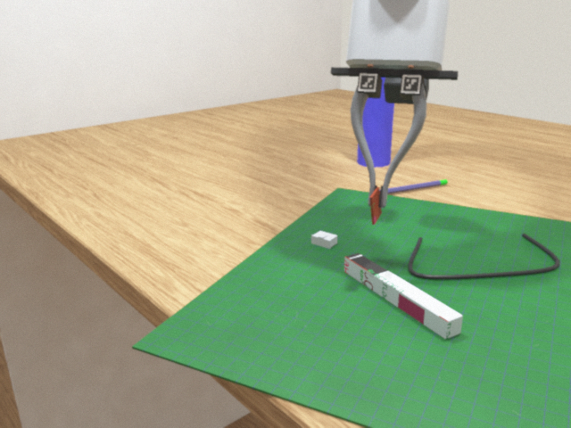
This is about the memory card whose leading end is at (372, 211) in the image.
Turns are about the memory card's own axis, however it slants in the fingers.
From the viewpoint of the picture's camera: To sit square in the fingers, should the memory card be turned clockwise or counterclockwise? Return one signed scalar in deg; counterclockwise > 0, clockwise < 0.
-8.1
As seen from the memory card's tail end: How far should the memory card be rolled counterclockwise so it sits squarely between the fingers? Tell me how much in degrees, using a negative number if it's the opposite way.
8.1
